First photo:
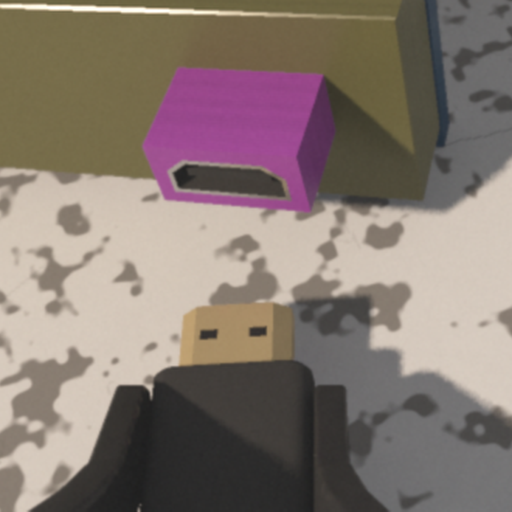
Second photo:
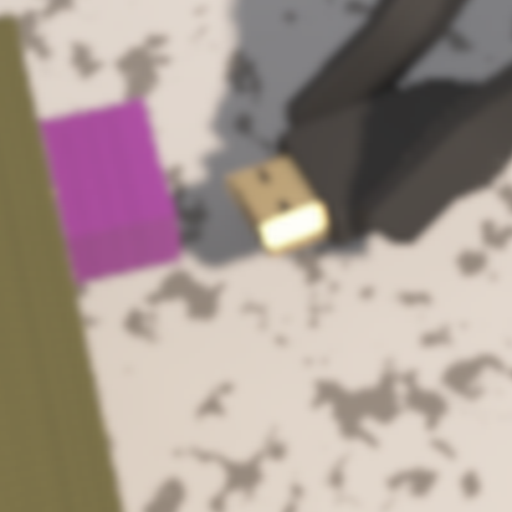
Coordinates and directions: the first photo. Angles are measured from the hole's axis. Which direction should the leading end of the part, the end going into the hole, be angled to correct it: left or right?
right

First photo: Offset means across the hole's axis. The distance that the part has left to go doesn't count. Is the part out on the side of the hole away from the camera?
Yes

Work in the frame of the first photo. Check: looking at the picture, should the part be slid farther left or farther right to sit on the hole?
Farther left

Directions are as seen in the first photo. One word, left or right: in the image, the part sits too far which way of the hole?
right

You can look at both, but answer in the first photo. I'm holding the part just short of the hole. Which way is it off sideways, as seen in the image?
Right.

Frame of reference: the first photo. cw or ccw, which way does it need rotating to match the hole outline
ccw
